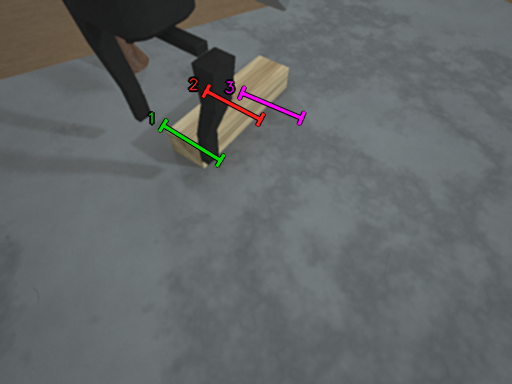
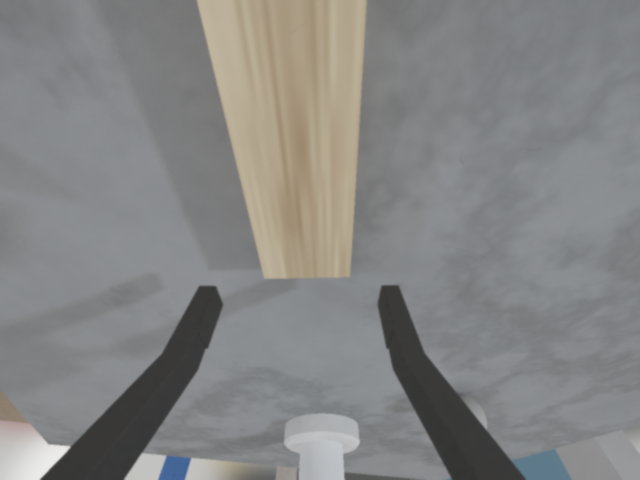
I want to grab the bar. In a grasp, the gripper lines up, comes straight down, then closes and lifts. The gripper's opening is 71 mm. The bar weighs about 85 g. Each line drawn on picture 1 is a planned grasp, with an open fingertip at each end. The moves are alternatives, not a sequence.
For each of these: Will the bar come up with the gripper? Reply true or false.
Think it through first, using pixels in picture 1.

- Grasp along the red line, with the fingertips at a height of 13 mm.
Open fingertips: [206, 91] and [260, 119]
Way in: clear.
The fingers overlap it by 12 mm from their tips.
Width at the pads: 39 mm
Once gripped, the pads press on it head-on.
Weight: about 85 g
Center of mass: [234, 106], 1 mm horizontally from the middle of where it's gripped
The pads can hold that.
Answer: true

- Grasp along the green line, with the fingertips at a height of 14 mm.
Open fingertips: [163, 125] and [220, 160]
Way in: clear.
The fingers overlap it by 10 mm from their tips.
Width at the pads: 38 mm
Once gripped, the pads press on it head-on.
Weight: about 85 g
Center of mass: [234, 106], 64 mm horizontally from the middle of where it's gripped
The pads can hold that.
Answer: true
